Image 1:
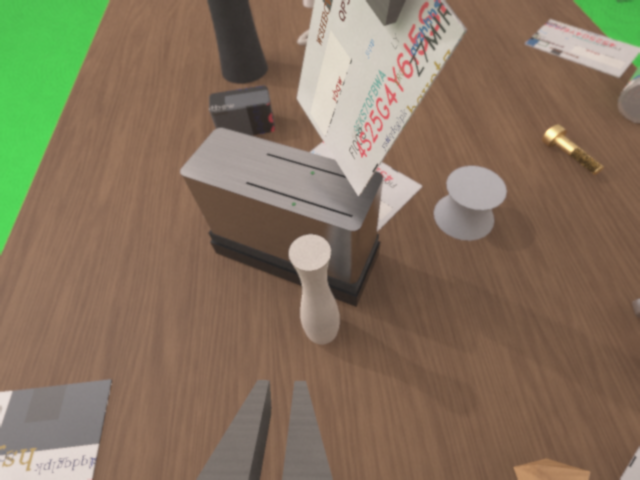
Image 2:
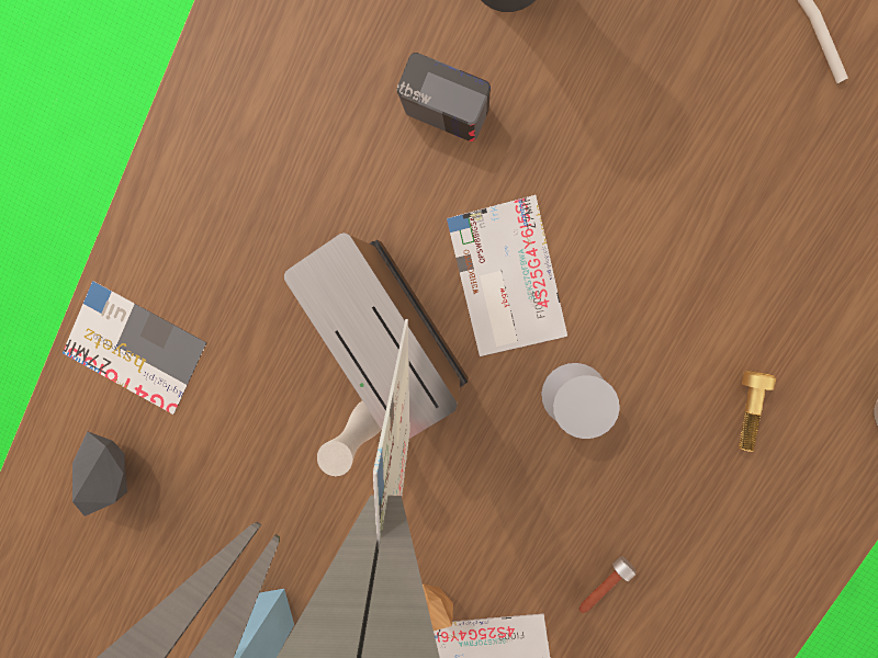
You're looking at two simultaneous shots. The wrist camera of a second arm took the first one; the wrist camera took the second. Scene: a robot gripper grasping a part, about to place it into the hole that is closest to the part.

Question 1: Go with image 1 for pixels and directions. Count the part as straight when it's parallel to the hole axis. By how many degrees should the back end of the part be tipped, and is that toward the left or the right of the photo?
13°, toward the left.
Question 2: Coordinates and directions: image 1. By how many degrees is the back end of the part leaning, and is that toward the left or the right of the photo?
13°, toward the right.
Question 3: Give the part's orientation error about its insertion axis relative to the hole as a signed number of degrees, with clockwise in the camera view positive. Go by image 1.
34°
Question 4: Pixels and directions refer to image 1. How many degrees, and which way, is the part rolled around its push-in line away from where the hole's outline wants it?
34° clockwise.
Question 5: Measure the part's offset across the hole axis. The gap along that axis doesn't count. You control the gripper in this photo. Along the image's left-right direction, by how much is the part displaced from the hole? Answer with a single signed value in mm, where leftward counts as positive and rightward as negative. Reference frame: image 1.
-6.2 mm
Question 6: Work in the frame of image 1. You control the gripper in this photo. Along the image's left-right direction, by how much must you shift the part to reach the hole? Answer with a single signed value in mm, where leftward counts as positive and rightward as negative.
+6.2 mm
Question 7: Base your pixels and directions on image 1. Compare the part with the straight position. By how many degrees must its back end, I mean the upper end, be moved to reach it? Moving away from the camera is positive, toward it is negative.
+15°
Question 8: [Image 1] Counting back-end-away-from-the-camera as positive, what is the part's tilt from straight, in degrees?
-15 degrees
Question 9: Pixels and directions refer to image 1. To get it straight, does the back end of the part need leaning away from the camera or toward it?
Away from the camera
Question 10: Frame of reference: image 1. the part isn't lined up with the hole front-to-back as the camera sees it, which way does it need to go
back, away from the camera
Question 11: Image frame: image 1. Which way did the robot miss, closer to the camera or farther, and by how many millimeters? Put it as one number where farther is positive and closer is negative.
-3.5 mm
